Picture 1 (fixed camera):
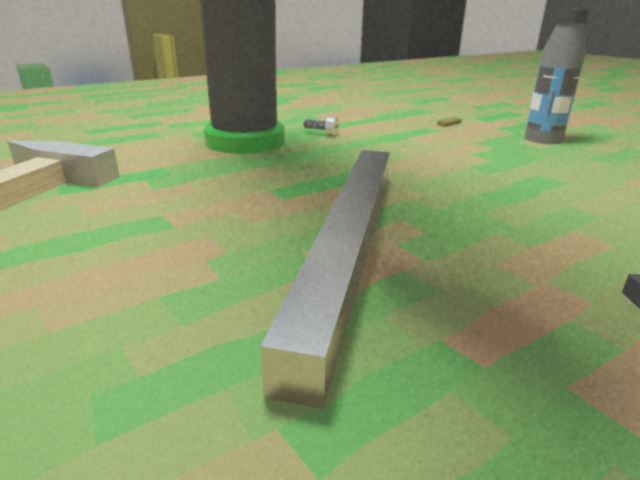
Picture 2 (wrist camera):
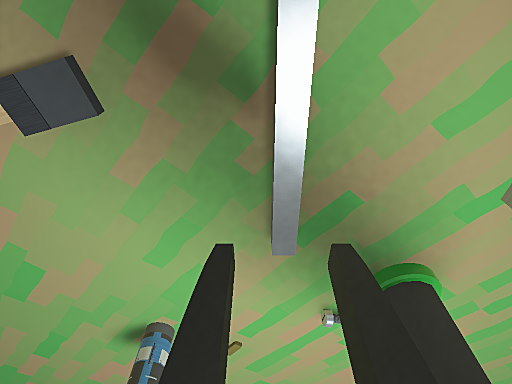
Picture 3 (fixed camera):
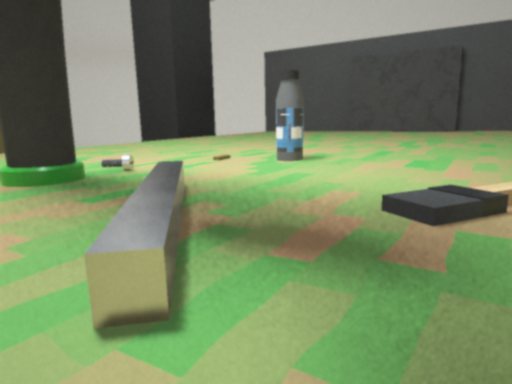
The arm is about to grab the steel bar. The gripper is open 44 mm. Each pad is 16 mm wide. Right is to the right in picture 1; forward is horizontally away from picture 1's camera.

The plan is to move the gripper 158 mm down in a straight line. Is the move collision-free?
No
